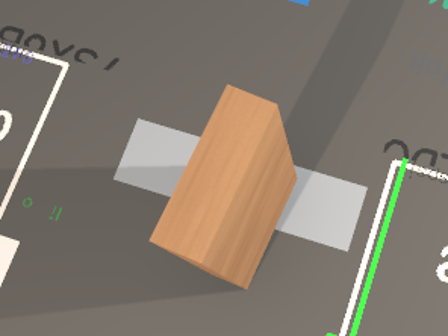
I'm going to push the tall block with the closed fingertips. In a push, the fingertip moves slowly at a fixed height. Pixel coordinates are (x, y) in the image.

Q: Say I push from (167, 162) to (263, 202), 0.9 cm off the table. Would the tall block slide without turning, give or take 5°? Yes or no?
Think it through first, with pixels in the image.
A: In the image, it goes mostly right.
The center of mass is at (238, 203). Projected to the push's height, it's at (252, 221).
The push's line passes above the center of mass.
Pushing right, above the center of mass, turns it clockwise.
Answer: No
